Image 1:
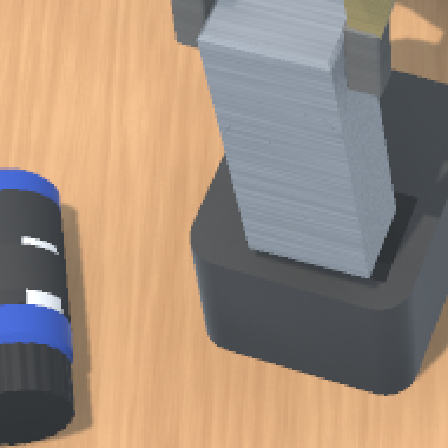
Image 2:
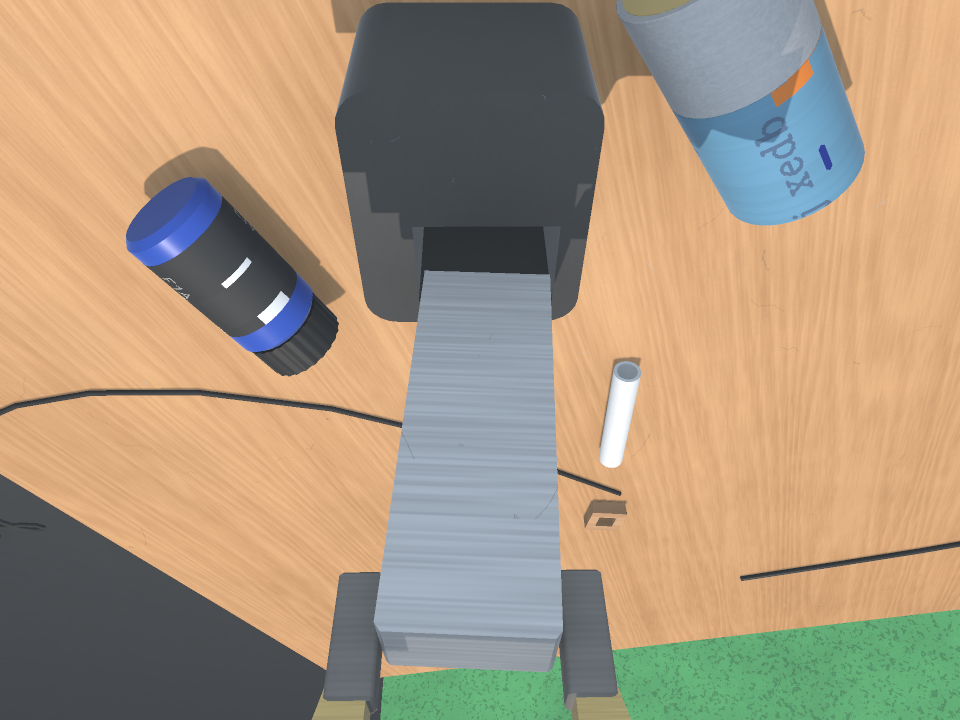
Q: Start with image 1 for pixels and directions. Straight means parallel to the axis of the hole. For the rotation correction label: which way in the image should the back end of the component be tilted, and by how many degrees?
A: Right, 3°

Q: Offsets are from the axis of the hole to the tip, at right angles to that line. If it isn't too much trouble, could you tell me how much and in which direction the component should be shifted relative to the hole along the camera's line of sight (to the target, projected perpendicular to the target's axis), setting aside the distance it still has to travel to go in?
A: 5 mm away from the camera

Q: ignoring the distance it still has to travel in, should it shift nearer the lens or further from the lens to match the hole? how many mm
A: further from the lens, 5 mm

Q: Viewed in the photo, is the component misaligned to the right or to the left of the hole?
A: Left

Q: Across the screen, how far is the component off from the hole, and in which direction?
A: 2 mm to the left
